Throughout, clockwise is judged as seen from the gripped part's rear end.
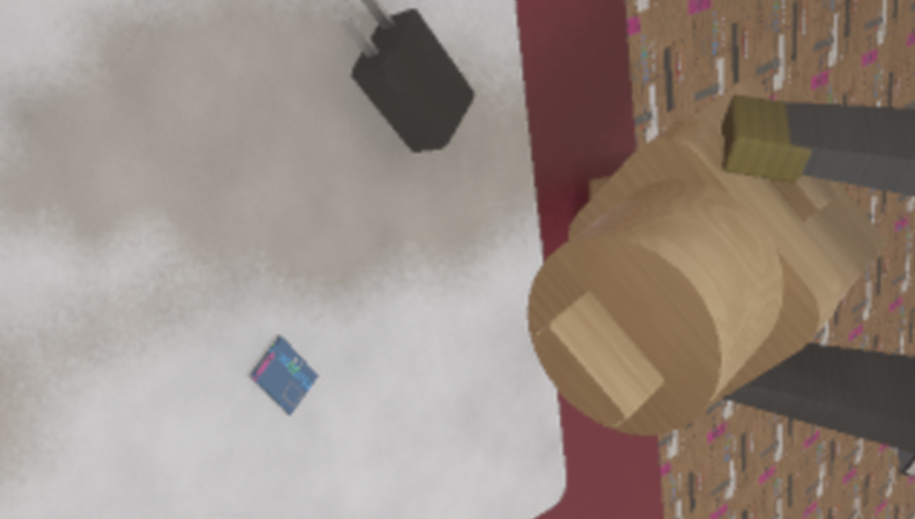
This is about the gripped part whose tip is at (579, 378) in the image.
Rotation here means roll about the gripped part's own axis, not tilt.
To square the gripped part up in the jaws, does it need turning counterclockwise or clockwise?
clockwise
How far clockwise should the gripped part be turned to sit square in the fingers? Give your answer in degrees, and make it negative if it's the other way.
26
